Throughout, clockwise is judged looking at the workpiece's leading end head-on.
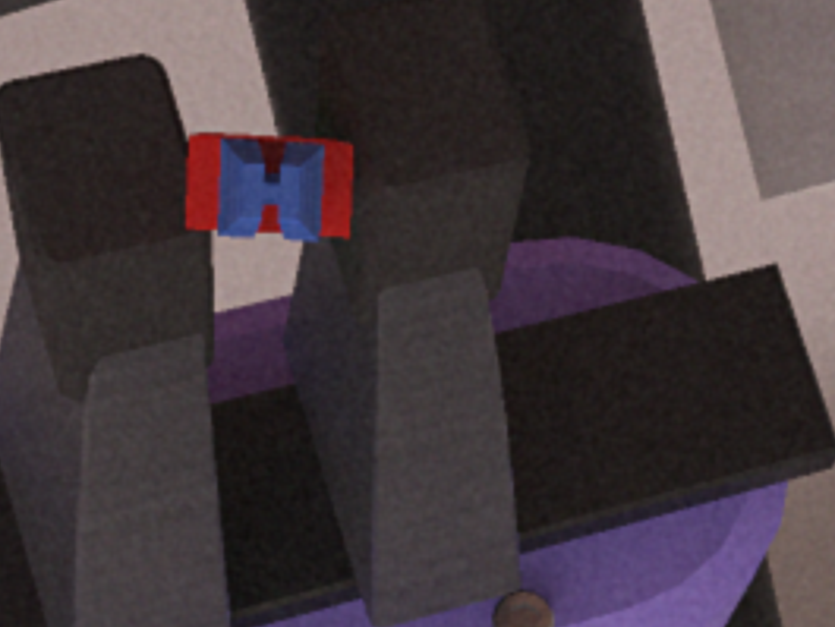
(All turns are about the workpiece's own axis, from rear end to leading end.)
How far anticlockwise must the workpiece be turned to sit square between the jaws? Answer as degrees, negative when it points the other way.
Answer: 17
